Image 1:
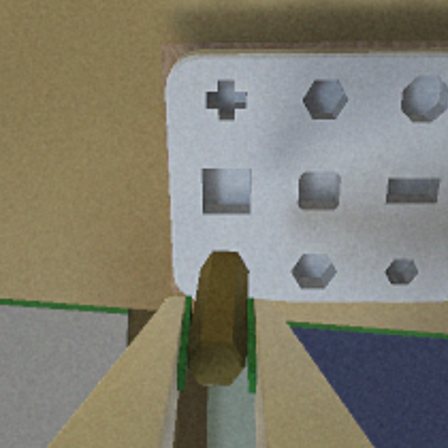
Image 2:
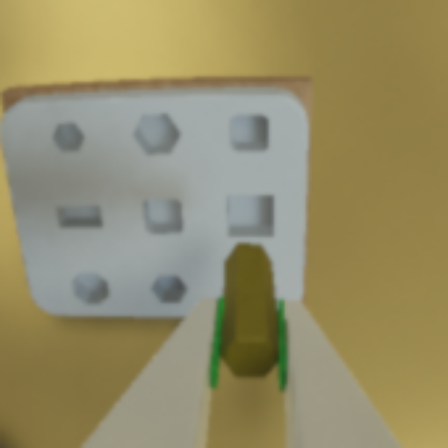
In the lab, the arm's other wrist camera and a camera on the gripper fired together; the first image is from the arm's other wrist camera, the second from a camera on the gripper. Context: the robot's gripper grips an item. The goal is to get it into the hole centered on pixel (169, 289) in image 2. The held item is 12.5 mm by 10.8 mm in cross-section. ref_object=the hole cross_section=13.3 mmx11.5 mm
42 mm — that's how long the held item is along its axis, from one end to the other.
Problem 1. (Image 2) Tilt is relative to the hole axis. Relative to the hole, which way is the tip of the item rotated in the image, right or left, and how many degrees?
Left, 1.9 degrees
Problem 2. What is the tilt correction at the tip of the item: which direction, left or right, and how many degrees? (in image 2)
Right, 1.9°
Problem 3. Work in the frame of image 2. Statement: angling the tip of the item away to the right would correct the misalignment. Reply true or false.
true
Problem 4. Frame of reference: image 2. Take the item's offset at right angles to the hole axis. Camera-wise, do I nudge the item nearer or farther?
farther
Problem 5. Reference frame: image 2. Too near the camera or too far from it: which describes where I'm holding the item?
Too near the camera.
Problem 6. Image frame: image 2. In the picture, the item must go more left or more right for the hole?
More left
